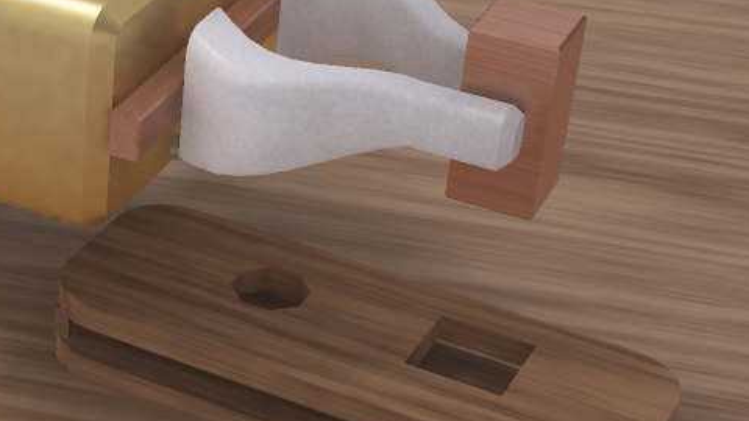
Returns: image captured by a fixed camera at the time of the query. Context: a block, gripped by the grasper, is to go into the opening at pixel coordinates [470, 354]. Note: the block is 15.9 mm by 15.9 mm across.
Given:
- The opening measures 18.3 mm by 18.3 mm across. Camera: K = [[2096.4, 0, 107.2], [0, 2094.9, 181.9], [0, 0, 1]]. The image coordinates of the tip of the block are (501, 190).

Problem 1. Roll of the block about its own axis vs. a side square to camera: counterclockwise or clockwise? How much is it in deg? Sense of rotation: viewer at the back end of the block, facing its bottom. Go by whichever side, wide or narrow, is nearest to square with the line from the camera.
Clockwise, 14°
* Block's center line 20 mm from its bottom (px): (517, 91)
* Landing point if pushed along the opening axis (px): (482, 311)

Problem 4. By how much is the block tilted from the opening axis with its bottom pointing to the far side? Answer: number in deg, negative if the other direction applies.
0

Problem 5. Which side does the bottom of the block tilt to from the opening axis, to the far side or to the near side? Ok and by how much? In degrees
0°
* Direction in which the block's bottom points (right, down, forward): [-0.04, 0.86, 0.50]

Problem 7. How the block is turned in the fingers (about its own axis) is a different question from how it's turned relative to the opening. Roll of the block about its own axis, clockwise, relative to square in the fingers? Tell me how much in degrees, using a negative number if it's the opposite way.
0

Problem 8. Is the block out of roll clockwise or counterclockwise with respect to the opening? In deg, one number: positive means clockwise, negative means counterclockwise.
-2
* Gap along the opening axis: 26 mm
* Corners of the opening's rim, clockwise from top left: (441, 315), (536, 346), (501, 396), (403, 363)
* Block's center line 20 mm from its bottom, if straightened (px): (517, 91)
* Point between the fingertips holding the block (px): (537, 113)

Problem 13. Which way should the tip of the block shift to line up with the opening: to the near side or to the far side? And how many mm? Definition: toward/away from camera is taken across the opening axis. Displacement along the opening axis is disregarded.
Near side, 15 mm

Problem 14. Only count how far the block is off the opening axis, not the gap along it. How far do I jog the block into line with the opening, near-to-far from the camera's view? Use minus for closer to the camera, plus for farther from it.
-15 mm
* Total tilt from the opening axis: 0°
